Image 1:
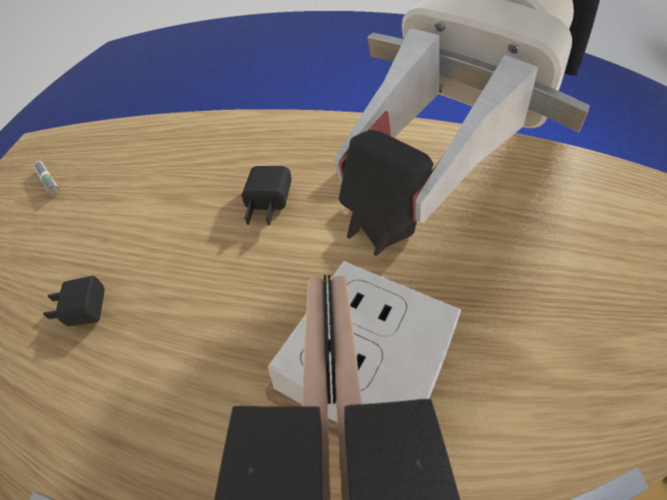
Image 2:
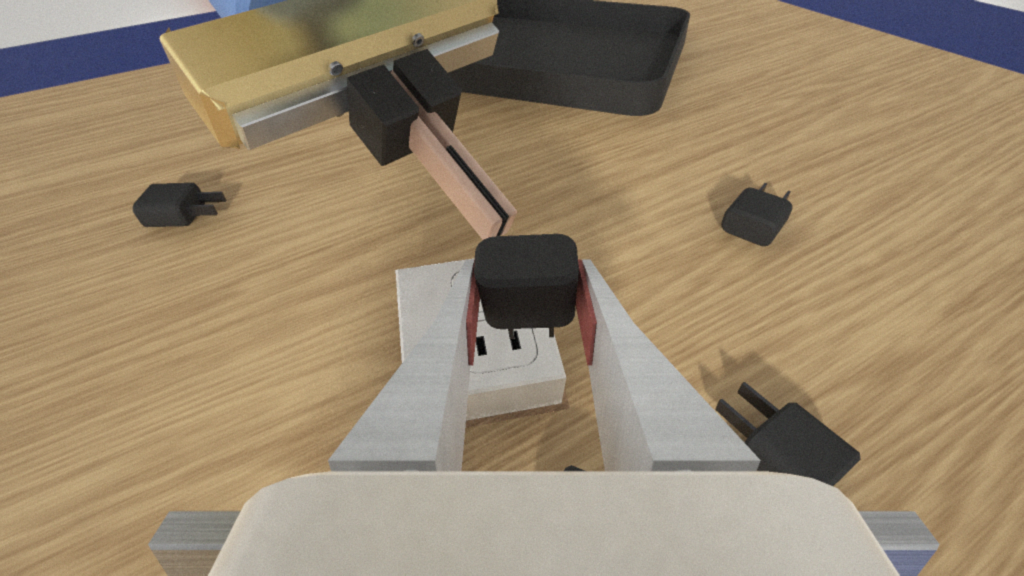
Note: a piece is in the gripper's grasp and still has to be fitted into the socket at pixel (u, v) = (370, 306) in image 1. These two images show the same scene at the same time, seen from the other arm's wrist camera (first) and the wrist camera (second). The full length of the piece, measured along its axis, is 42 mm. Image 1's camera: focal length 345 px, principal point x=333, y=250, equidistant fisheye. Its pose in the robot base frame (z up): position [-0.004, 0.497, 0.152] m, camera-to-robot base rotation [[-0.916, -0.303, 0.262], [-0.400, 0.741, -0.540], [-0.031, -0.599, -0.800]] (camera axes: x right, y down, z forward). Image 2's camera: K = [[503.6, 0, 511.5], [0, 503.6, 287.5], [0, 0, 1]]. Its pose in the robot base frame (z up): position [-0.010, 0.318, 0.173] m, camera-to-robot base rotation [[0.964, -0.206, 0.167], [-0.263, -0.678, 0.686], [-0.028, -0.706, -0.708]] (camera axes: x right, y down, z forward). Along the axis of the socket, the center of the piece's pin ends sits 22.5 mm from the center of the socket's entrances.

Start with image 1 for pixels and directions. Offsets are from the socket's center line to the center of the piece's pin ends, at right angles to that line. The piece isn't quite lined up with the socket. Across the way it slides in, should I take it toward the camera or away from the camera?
toward
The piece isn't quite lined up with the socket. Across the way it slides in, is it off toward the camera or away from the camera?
away
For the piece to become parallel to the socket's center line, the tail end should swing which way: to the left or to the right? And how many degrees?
Left, 6°
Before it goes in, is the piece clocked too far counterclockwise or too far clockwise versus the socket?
clockwise
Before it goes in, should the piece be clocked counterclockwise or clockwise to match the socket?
counterclockwise
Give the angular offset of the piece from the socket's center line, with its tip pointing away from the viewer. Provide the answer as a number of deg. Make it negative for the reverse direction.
-3
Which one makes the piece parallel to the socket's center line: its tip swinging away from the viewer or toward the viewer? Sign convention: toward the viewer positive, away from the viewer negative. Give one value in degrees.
-3
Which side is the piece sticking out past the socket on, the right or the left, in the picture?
left
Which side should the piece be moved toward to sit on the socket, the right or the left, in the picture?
right
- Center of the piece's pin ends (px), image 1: x=365, y=243
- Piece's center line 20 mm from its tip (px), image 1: x=377, y=201
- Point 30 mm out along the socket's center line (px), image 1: x=381, y=256
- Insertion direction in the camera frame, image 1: [-0.04, 0.70, 0.71]
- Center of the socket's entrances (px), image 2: x=497, y=343
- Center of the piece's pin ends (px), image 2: x=531, y=330
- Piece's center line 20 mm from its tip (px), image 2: x=529, y=299
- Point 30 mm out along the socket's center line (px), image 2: x=495, y=295
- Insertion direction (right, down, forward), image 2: [0.00, 0.59, 0.80]
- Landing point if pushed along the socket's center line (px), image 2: x=529, y=362
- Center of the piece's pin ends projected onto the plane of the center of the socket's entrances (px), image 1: x=360, y=280
